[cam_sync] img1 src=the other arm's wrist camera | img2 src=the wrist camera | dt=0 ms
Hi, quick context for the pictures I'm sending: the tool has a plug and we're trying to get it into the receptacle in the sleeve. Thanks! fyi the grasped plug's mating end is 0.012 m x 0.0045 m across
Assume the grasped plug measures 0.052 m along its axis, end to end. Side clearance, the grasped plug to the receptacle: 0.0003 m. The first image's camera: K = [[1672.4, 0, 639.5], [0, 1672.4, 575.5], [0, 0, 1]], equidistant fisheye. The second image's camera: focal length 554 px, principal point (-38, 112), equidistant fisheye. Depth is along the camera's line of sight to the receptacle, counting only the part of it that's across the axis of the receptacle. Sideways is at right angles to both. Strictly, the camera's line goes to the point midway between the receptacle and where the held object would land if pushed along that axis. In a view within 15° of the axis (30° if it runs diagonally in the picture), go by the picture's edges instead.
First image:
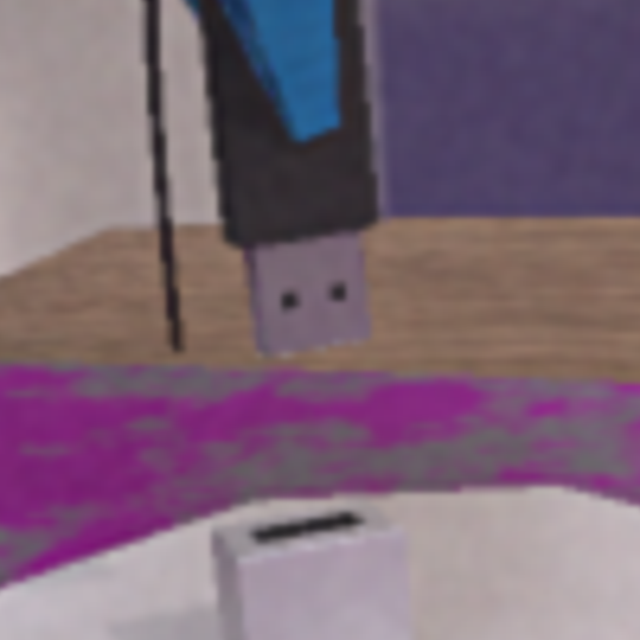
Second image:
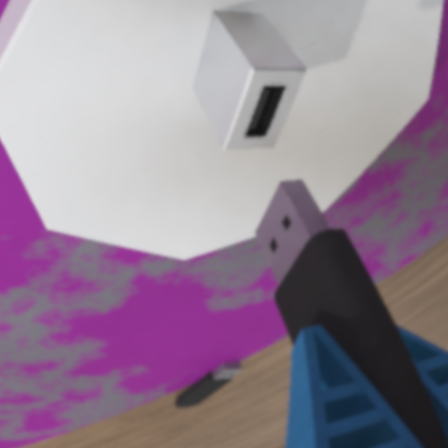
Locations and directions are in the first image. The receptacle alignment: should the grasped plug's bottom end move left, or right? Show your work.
Tip at (313, 345), receptacle at (306, 527)
Gap along the axis ≈ 23.0 mm
Pushed straight in, it lands at (328, 547)
Its miss has a component of 21.1 px right
Scale that way ≈ 8.79 px/mm
Offset = 21.1 / 8.79 = 2.4 mm
Final answer: Left
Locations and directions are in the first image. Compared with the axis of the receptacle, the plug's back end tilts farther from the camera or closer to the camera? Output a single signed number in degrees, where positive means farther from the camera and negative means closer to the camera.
+1
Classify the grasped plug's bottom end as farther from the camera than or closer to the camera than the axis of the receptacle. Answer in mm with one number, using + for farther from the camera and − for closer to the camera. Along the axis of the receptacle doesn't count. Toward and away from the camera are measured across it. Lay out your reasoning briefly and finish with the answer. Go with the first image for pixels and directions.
The first image: tip at (313, 345), receptacle at (306, 527)
The second image: tip at (277, 206), receptacle at (265, 111)
Let g be the gap along the axis, d the offset away from the first image's camera, and s the offset to the right in the first image
s ≈ 2.4 mm
In the first image it looks 19.4 mm out along the axis: 0.95 g + 0.33 d = 19.4
In the second image it looks -5.8 mm across the axis (right is positive): 0.51 d - 0.86 s = -5.8
Solving: g = 23.0 mm, d = -7.3 mm
Final answer: -7.3
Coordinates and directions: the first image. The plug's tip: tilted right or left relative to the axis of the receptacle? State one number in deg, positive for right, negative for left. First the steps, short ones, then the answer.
Tip at (313, 345)
20 mm back along its center line: (294, 160)
If it were straight, that would be at (302, 159)
The difference has a component of 8.1 px left
At about 9.55 px/mm, that's 8.1 / 9.55 = 0.8 mm
Its back end leans asin(0.8 / 20) = 2° that way, so its tip points right
Final answer: +2
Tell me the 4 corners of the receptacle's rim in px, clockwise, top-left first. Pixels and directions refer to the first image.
(247, 530), (350, 512), (364, 524), (259, 544)
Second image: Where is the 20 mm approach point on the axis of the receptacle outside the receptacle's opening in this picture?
(308, 188)
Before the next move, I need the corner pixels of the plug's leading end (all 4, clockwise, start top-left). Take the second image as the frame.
(279, 179), (302, 177), (275, 229), (253, 232)
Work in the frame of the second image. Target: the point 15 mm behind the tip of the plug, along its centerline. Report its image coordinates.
(315, 280)
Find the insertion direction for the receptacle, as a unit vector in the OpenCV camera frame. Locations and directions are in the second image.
[0.00, -0.64, 0.77]
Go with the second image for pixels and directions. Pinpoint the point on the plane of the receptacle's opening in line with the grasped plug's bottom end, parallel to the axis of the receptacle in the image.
(230, 113)
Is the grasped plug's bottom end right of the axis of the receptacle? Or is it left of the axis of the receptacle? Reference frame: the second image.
Left
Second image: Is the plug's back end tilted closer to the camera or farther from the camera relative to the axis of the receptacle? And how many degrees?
1 deg closer
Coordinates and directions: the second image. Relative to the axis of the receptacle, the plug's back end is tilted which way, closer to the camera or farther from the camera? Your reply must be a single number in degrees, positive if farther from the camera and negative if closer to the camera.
-1
